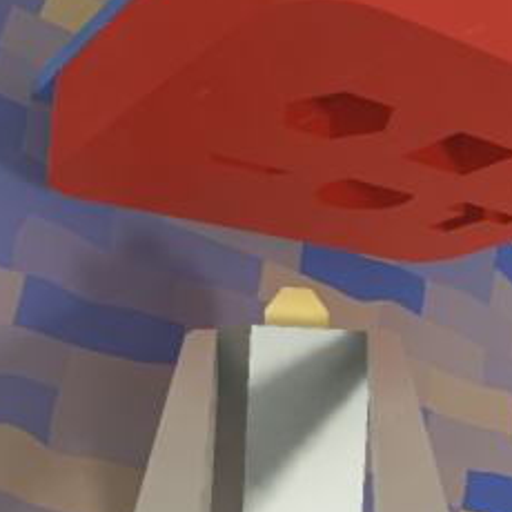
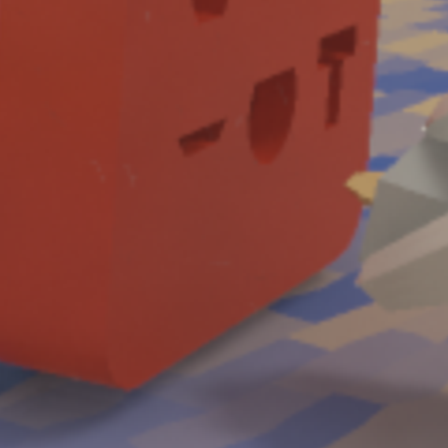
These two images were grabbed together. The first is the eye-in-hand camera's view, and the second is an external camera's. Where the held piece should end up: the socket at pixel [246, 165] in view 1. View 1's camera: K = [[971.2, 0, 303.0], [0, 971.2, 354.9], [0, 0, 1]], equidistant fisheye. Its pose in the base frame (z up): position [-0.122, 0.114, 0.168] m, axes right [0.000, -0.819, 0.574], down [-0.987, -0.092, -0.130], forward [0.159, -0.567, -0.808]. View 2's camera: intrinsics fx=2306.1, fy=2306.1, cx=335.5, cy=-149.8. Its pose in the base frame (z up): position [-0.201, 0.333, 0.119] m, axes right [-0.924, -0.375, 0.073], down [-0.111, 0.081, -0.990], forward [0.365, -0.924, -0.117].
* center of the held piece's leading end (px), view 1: [296, 288]
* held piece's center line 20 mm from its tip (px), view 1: [290, 401]
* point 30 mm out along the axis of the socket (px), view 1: [242, 342]
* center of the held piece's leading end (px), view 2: [350, 180]
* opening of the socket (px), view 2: [202, 138]
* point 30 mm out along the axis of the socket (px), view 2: [394, 172]
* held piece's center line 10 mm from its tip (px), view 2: [412, 202]
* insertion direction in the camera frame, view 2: [-0.92, -0.11, 0.37]
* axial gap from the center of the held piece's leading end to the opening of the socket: 17.8 mm
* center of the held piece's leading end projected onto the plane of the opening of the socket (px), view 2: [241, 161]
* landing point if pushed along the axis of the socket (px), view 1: [297, 192]
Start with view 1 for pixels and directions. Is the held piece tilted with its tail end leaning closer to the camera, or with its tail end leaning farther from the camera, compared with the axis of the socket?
farther
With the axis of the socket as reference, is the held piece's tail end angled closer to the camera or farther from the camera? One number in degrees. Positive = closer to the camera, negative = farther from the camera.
-11
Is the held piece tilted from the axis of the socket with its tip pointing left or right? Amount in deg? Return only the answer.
2 degrees right
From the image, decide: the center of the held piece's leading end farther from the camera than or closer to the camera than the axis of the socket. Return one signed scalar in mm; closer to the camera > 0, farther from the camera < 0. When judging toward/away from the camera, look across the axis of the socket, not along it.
-13.4
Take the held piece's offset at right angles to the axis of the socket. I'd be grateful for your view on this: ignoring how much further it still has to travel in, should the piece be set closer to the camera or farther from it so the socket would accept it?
closer
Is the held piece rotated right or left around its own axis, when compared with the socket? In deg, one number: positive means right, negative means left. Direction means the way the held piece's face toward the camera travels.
-3
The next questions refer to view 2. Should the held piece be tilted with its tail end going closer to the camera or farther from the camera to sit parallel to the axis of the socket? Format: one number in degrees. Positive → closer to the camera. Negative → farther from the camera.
7
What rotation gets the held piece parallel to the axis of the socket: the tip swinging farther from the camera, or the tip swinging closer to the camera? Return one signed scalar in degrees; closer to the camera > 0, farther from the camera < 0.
-7
